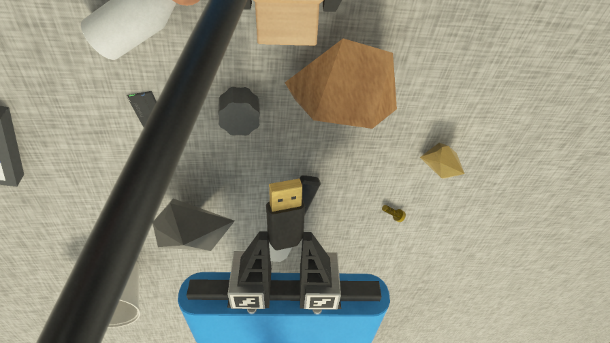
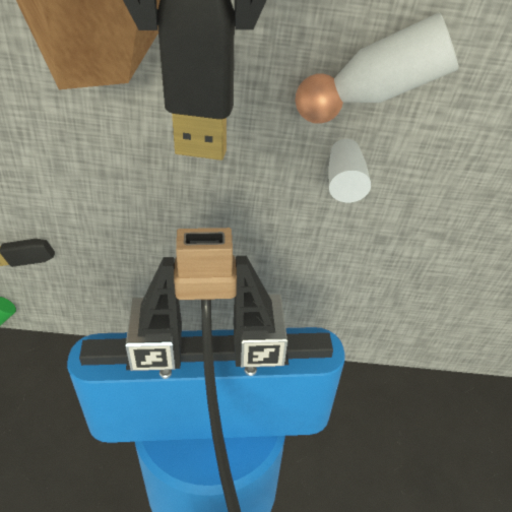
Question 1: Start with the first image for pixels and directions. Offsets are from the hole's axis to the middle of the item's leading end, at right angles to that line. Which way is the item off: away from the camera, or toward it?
toward
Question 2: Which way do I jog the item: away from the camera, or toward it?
away
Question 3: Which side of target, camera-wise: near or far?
Near.
